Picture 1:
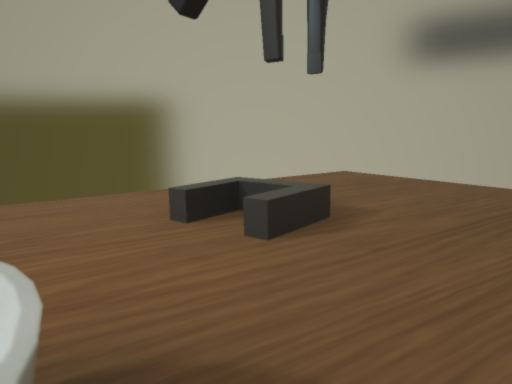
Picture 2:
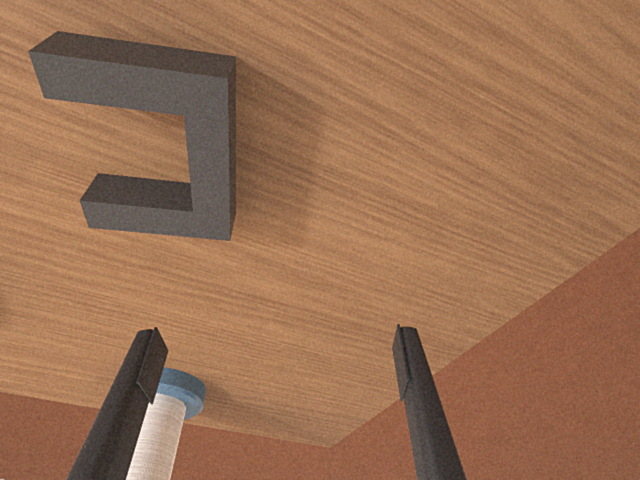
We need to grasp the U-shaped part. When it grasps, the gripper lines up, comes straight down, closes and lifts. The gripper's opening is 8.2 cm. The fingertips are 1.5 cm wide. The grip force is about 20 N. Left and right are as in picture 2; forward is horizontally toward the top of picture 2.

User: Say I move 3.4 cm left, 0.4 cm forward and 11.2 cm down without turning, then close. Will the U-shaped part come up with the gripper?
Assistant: Yes.

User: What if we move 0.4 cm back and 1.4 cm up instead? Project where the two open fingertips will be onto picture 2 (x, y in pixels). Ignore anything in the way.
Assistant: (154, 382) and (399, 379)

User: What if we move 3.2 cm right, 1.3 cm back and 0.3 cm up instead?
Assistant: (255, 362) and (475, 360)
